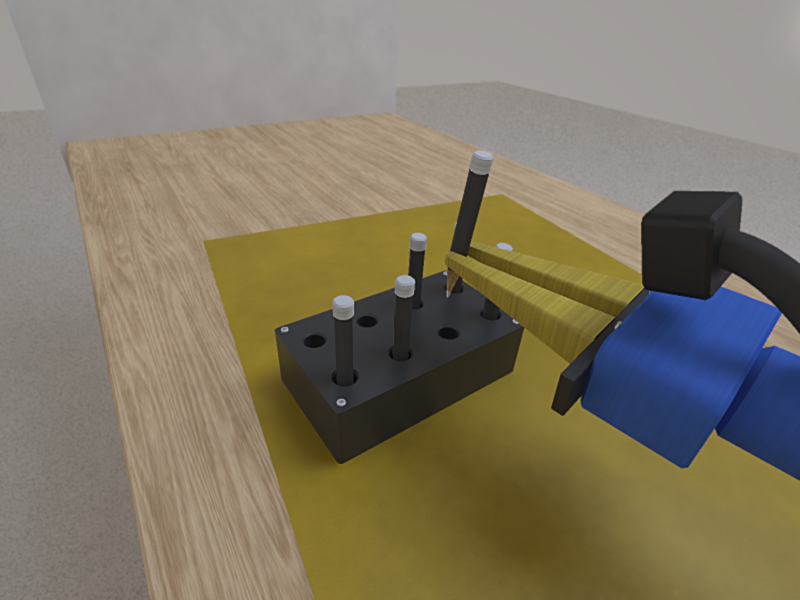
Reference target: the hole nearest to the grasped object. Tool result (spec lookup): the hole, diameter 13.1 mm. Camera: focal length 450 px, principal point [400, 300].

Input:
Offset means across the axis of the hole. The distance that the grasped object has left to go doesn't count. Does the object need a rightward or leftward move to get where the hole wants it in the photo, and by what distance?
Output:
Rightward, 3.5 mm
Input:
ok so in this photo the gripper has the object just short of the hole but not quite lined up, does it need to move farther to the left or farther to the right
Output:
farther to the right
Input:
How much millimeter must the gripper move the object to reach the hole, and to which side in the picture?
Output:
3.5 mm to the right
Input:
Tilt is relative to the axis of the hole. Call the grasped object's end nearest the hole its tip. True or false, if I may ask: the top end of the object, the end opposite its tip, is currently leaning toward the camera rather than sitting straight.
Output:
True
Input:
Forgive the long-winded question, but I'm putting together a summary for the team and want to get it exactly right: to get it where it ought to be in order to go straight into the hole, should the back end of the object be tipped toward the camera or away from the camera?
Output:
Away
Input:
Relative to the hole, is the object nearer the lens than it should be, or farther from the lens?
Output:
Farther
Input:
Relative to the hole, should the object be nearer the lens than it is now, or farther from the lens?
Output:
Nearer
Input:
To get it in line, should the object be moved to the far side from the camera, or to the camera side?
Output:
To the camera side, 2.8 mm.
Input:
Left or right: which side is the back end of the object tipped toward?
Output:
Right
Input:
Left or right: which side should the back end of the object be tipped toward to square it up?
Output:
Left
